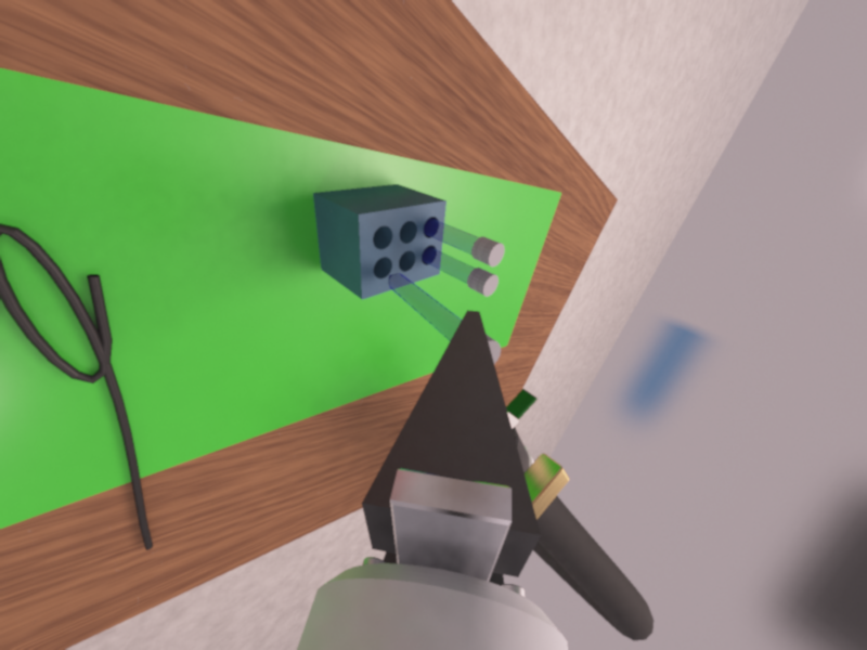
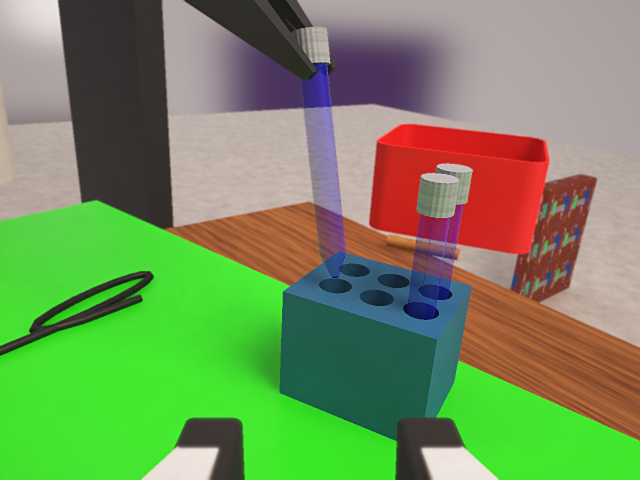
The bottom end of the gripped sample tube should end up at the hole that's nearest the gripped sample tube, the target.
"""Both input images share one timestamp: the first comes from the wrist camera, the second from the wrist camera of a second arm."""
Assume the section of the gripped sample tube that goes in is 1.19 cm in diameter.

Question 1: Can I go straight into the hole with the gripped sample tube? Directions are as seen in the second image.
Not yet. Swing the gripped sample tube's tail end 10 deg right and 11 deg closer to the camera, pivoting on its tip. Move the gripped sample tube 5 mm farther from the camera. Then guide it straight in.
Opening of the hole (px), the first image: (383, 268)
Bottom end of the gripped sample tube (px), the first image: (390, 276)
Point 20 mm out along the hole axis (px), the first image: (401, 279)
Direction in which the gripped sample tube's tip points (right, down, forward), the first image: [-0.48, -0.43, 0.76]
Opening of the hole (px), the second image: (335, 285)
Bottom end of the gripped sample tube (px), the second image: (335, 277)
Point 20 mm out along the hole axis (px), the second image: (338, 245)
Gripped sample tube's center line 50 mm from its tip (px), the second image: (323, 165)
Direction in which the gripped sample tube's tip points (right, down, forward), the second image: [0.11, 0.98, 0.17]
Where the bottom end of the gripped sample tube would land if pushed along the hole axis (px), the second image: (334, 290)
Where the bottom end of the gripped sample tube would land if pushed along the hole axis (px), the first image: (385, 273)
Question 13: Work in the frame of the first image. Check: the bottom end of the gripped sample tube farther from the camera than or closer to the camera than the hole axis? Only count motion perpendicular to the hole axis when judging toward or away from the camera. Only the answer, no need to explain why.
Farther
